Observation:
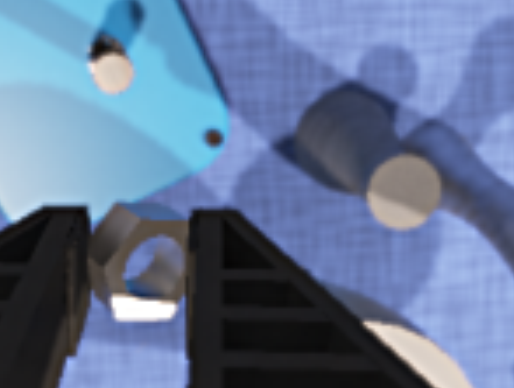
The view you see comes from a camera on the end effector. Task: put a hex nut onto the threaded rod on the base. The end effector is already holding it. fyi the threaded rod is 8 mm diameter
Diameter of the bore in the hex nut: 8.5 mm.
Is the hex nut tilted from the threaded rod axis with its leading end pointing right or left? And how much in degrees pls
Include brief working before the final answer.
Leading end at (128, 249)
10 mm back along its center line: (168, 279)
If it were straight, that would be at (134, 275)
The difference has a component of 34.9 px right
At about 8.29 px/mm, that's 34.9 / 8.29 = 4.2 mm
Its rear end leans asin(4.2 / 10) = 25° that way, so its leading end points left
Final answer: Left, 25°
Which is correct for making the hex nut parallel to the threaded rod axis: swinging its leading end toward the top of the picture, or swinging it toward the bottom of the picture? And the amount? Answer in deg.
Down, 6°
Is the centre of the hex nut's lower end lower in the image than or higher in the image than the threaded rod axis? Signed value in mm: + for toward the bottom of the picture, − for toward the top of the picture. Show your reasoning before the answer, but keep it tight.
Leading end at (128, 249), threaded rod at (113, 73)
Gap along the axis ≈ 68.2 mm
Pushed straight on, it lands at (102, 134)
Its miss has a component of 60.8 px toward the bottom of the picture
Scale that way ≈ 5.22 px/mm
Offset = 60.8 / 5.22 = 11.6 mm
Final answer: +11.6
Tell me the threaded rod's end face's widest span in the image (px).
41 px
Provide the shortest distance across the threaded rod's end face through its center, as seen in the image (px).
40 px
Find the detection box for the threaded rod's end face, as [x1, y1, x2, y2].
[92, 53, 133, 93]
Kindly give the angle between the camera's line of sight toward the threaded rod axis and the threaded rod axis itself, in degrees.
10°
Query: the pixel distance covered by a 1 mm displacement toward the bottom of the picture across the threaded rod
5.3
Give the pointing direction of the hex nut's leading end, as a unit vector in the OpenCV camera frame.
[-0.54, -0.25, 0.80]
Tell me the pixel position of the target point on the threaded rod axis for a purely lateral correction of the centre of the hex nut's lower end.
(144, 160)
